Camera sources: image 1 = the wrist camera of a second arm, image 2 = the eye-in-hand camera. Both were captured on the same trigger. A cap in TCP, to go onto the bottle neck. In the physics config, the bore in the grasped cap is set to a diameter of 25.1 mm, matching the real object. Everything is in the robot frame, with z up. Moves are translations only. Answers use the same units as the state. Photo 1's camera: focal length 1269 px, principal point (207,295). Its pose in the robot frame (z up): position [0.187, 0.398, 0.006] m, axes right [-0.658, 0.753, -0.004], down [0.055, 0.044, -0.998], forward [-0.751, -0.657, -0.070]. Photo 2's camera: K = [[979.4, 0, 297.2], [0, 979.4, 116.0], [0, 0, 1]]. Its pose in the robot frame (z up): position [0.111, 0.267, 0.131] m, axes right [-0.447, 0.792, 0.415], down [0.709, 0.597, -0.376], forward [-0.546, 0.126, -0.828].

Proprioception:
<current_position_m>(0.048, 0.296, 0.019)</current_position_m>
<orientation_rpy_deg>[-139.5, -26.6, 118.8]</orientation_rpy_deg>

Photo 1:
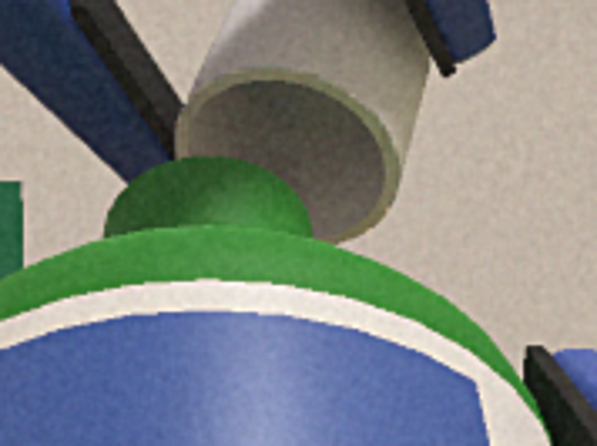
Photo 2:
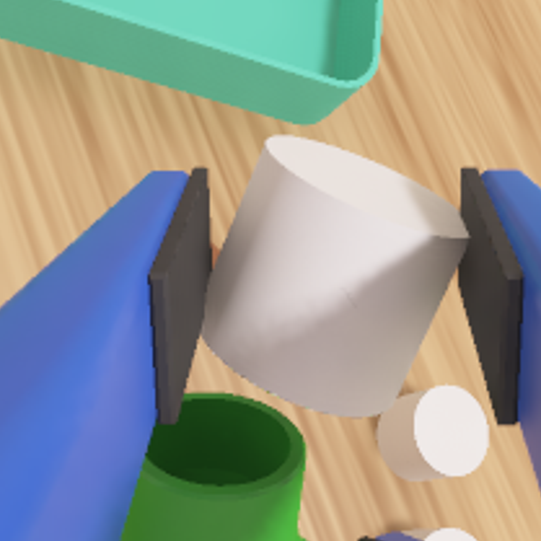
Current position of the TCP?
(0.048, 0.296, 0.019)
